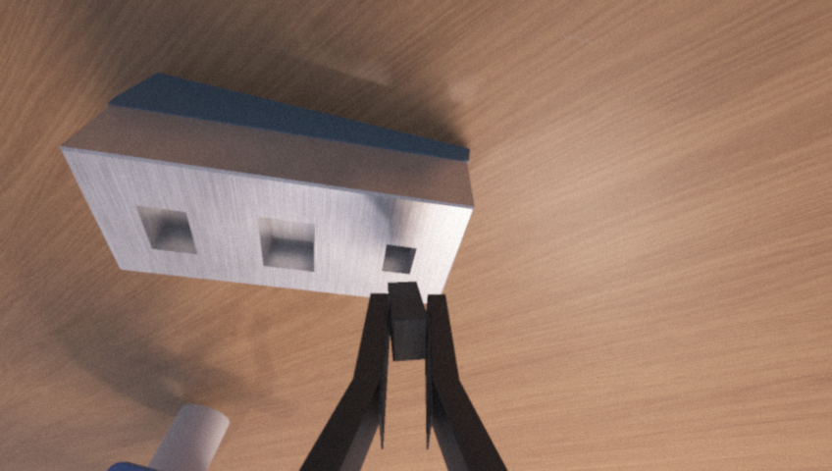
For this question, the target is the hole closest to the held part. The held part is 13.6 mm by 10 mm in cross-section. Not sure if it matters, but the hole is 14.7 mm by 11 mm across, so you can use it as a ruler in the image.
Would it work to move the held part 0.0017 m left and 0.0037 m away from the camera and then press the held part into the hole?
Not yet. That move goes the wrong way. Swing the held part's rear end 5.1 degrees left and 28.5 degrees away from the camera, pivoting on its tip. Twist it 9.1 degrees clockwise, as seen from its rear end. Move the held part 0.0017 m left and 0.0037 m towards the camera. Then push it straight in.
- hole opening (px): [398, 260]
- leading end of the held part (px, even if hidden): [402, 299]
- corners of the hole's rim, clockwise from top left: [386, 244], [417, 248], [410, 274], [381, 271]
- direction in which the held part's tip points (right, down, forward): [-0.11, -0.26, 0.96]
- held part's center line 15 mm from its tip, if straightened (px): [401, 337]
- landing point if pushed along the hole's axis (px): [403, 266]
